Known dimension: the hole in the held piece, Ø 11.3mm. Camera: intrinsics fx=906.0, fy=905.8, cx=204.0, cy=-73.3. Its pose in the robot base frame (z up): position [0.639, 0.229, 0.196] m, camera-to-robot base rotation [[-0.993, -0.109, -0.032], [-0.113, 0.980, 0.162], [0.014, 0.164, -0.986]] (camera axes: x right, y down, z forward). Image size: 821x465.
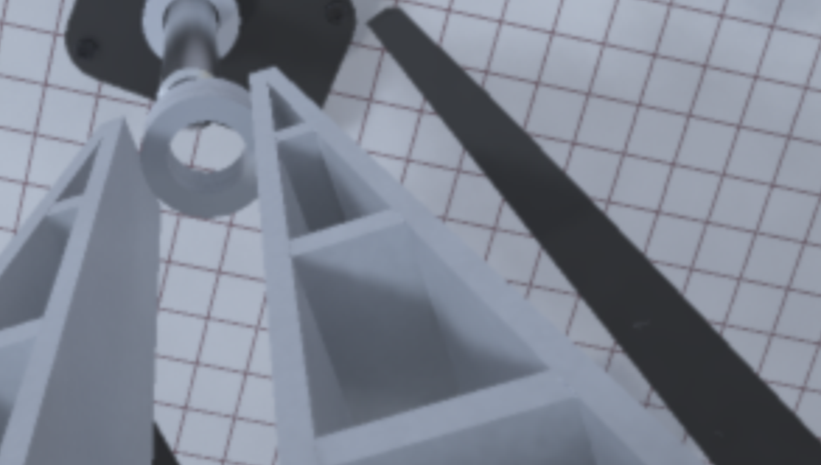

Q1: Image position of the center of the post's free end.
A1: (191, 102)
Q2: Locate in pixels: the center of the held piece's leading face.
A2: (207, 136)
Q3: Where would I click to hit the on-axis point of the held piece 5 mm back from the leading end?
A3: (207, 153)
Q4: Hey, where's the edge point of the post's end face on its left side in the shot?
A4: (164, 102)
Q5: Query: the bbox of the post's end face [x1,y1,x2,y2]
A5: [164, 77, 217, 127]
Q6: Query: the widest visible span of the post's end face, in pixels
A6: 53 px
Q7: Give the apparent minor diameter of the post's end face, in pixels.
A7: 50 px
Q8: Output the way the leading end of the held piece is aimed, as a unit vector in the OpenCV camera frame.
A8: [0.00, -0.24, 0.97]
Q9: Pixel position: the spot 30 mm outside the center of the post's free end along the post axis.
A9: (190, 195)
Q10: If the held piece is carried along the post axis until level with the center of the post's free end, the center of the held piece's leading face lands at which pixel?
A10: (207, 132)
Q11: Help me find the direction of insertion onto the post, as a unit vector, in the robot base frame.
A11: [0.00, 0.00, -1.00]
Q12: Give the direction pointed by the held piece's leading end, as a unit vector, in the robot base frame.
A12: [0.00, -0.08, -1.00]
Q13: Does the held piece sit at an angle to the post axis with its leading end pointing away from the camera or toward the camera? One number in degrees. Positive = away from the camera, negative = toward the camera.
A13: -5
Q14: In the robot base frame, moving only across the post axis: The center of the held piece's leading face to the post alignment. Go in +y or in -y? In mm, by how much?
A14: -y, 4 mm
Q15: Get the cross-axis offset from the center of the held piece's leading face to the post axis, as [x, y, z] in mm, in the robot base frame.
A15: [2.9, -4.3, 0.0]
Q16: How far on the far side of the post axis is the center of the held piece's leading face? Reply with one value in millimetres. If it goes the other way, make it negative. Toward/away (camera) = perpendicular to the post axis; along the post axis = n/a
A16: 5
